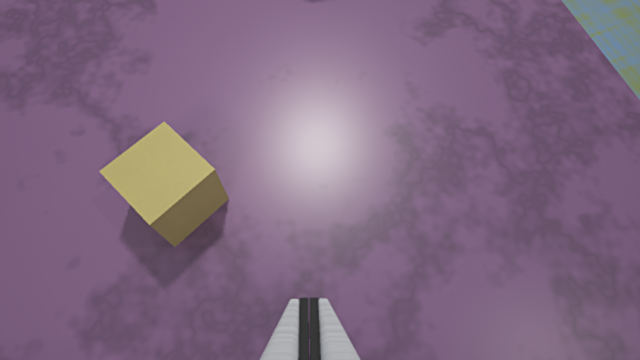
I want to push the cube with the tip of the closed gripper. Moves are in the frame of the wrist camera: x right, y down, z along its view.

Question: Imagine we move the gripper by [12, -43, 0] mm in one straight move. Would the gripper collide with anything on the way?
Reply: No.

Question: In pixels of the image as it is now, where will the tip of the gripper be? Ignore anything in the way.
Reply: [358, 151]
